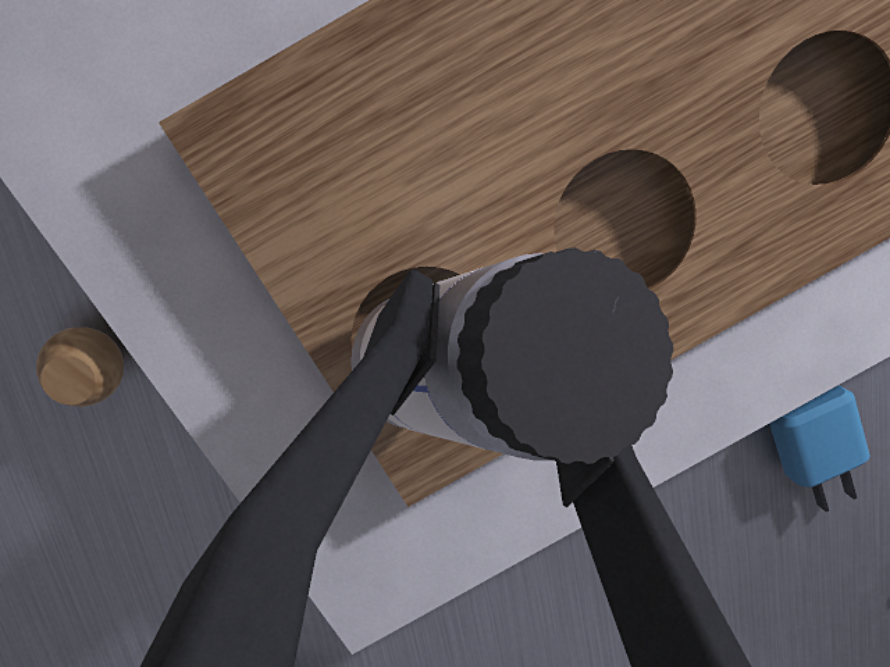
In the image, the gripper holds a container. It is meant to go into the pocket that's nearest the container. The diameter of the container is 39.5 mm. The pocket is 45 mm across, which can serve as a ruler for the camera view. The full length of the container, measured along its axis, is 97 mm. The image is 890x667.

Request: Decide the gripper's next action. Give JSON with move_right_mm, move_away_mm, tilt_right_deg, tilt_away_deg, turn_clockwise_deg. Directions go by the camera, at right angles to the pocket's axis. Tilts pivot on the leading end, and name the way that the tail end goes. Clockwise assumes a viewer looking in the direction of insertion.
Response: {"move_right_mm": 4.7, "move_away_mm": -1.0, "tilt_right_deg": -17, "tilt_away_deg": 14, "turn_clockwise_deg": 0}
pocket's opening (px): (425, 338)
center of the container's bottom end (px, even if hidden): (416, 360)
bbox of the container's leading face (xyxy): [356, 300, 473, 421]
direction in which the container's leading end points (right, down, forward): [-0.32, 0.04, 0.95]
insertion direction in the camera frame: [-0.13, -0.29, 0.95]
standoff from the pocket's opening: 13 mm
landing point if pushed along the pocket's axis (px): (411, 346)
